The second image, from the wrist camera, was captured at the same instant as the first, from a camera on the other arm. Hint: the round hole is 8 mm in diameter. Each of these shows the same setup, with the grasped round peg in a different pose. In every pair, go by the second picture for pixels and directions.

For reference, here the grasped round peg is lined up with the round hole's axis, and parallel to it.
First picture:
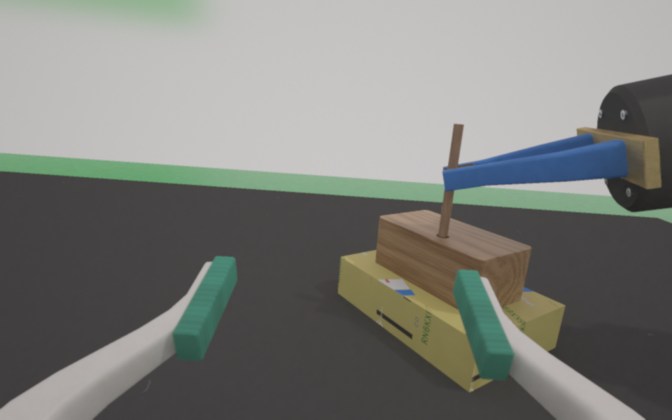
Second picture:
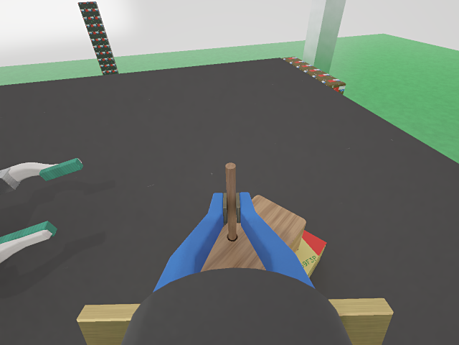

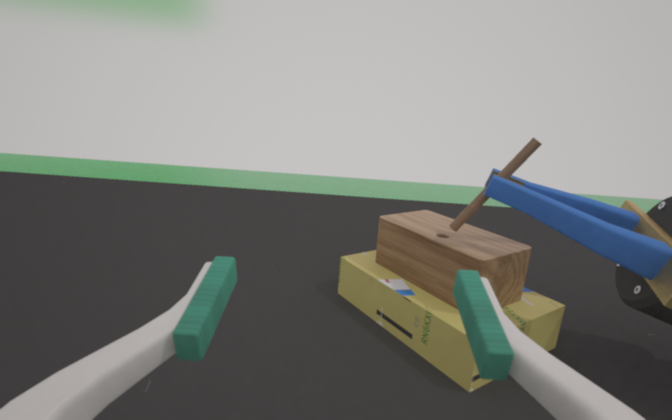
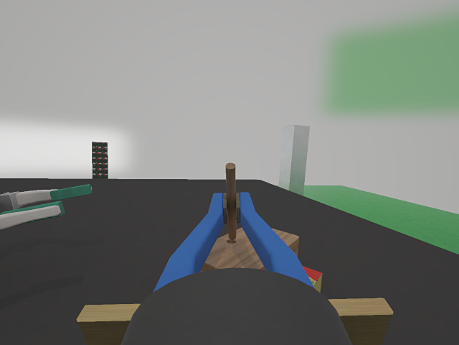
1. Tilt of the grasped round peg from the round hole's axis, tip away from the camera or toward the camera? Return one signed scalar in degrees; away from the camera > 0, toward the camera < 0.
33

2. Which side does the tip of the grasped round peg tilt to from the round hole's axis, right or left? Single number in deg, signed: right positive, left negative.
3

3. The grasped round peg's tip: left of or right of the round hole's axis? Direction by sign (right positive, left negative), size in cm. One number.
0.1

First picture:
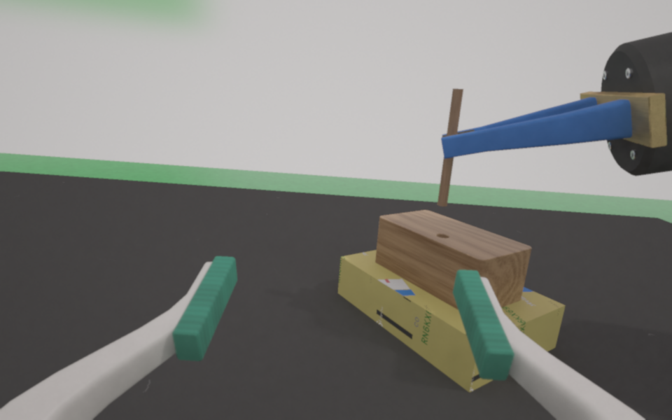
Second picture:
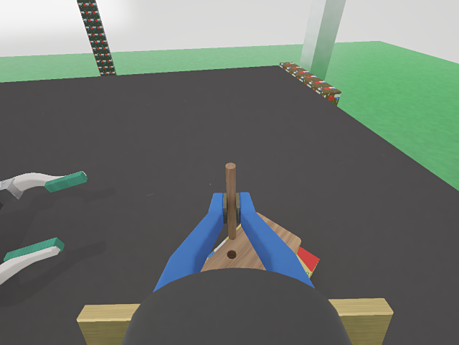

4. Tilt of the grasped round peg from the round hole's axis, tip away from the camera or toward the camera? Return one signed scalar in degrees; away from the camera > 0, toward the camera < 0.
0

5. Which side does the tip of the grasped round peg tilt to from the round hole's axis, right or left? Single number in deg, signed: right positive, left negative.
2

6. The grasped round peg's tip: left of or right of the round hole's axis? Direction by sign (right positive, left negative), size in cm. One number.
0.0
